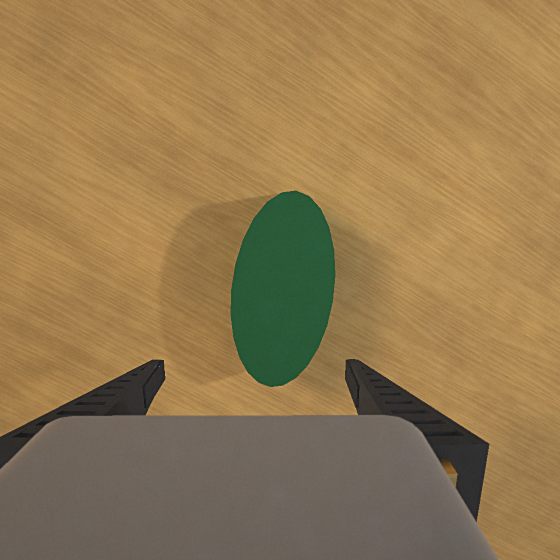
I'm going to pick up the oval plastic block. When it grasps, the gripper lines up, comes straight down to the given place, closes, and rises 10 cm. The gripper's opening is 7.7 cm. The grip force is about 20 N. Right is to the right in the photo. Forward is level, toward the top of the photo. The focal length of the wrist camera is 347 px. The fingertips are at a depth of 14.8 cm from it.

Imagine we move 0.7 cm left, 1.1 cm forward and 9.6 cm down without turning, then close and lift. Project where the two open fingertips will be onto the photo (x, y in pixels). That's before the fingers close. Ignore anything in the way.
(198, 287) and (310, 286)

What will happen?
A finger hits the oval plastic block on the way in.
